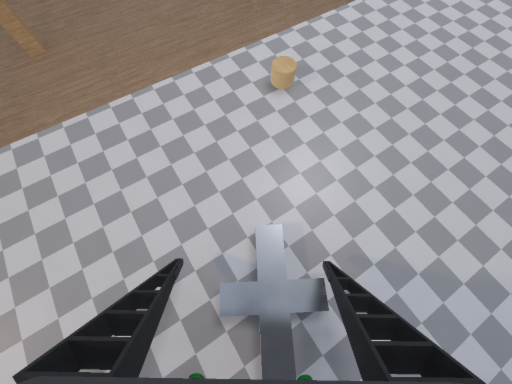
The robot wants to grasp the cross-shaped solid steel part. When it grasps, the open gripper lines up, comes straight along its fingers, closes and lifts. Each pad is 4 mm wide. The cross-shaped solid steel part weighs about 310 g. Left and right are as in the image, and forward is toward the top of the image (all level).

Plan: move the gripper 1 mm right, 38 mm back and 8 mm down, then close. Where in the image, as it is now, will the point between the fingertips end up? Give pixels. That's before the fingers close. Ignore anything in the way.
(254, 323)

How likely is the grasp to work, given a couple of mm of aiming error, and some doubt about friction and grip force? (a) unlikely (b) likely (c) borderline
b
